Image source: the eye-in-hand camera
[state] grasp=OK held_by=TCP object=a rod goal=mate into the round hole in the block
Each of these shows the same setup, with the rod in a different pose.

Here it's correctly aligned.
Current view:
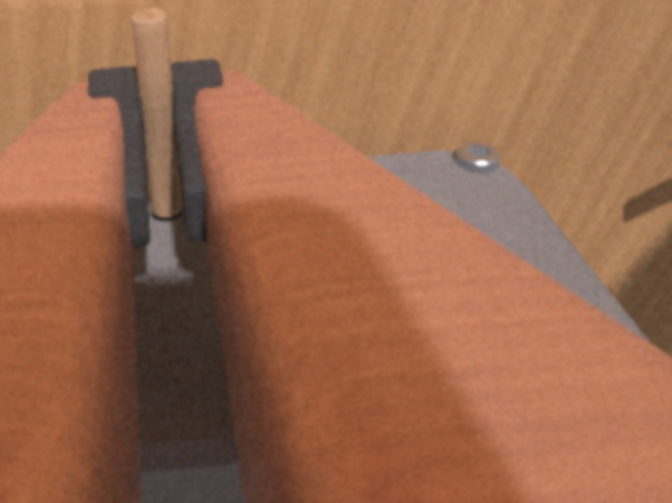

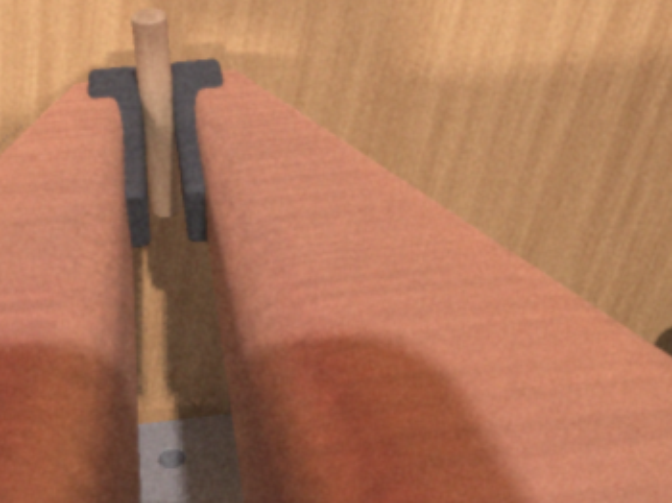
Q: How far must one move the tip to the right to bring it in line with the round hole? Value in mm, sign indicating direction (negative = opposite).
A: -3.1
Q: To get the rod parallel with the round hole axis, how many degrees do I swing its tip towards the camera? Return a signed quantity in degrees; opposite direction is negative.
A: 13
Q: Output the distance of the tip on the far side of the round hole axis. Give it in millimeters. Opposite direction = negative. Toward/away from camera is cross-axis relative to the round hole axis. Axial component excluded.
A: -1.6

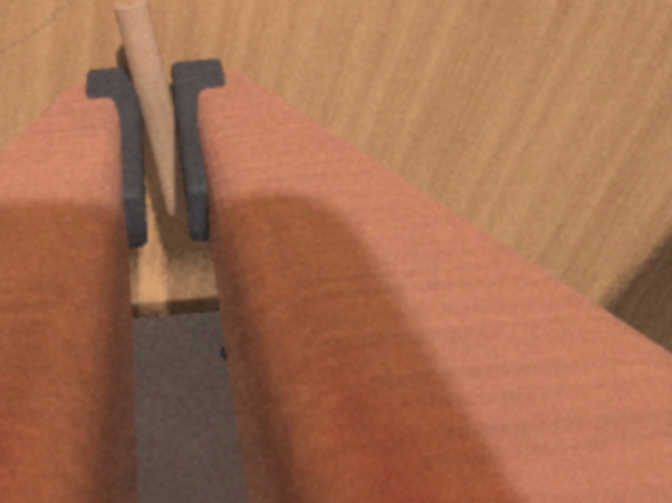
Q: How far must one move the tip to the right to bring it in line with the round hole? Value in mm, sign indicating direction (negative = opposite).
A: 6.3
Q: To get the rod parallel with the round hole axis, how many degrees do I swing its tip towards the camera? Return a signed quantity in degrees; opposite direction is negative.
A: -9
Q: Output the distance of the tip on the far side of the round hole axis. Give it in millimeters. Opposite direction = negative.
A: -0.2

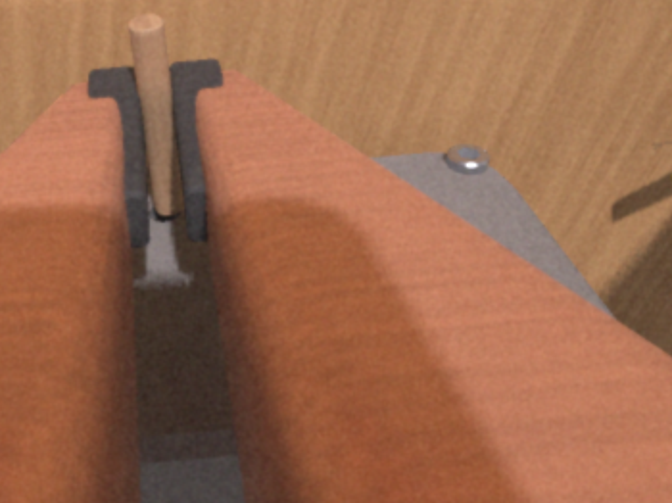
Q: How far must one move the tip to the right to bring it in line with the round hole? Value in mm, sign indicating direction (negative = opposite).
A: -0.8
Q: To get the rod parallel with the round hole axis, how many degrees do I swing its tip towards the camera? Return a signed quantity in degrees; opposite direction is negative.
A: 4
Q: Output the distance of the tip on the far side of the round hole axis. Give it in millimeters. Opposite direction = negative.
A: -1.0

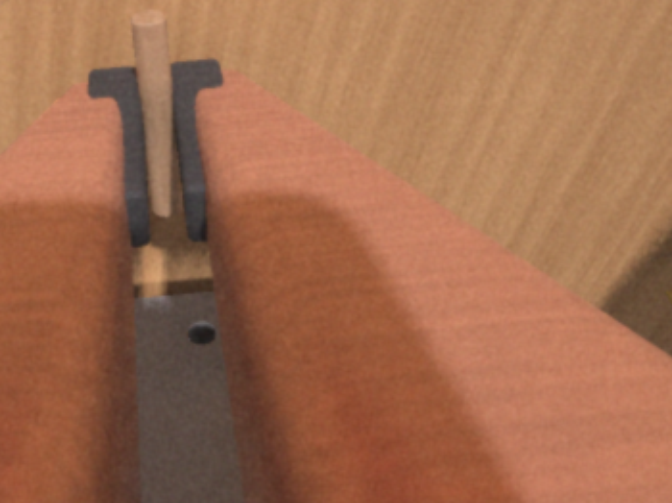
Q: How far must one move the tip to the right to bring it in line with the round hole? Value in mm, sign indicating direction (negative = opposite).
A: 3.6
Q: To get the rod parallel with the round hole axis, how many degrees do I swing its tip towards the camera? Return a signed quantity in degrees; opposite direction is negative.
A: 1
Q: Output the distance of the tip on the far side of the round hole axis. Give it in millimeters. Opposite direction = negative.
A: 1.6

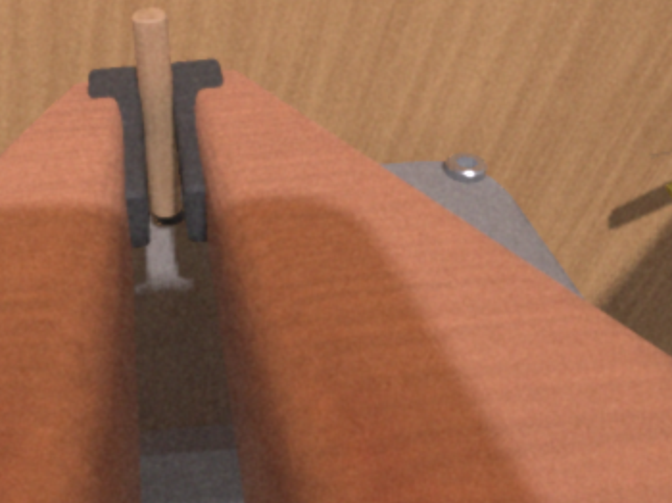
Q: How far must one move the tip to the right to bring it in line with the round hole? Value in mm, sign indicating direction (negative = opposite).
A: 0.4
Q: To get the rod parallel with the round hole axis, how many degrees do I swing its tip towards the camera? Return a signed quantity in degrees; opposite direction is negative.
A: 0
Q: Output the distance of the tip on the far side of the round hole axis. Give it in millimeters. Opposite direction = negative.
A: -4.8

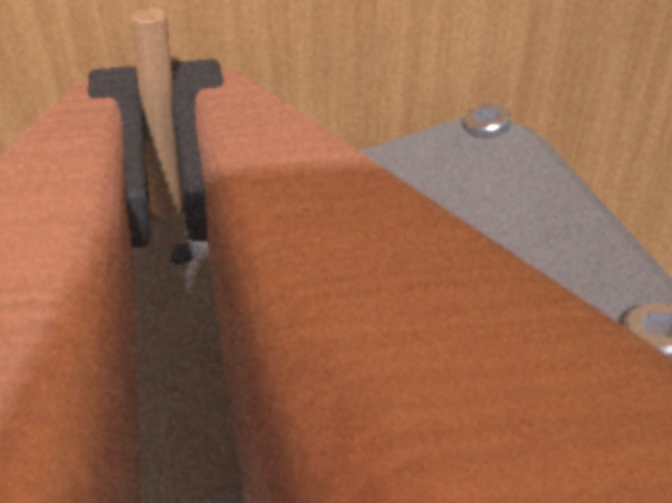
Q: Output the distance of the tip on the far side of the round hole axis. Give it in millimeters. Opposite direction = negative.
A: 1.8

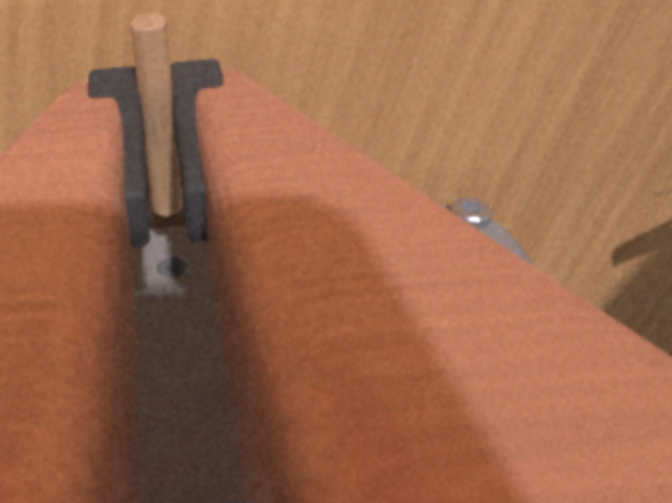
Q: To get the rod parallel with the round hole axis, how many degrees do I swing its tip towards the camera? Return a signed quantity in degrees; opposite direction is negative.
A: 3
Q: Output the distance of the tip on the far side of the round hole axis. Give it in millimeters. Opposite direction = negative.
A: 2.0
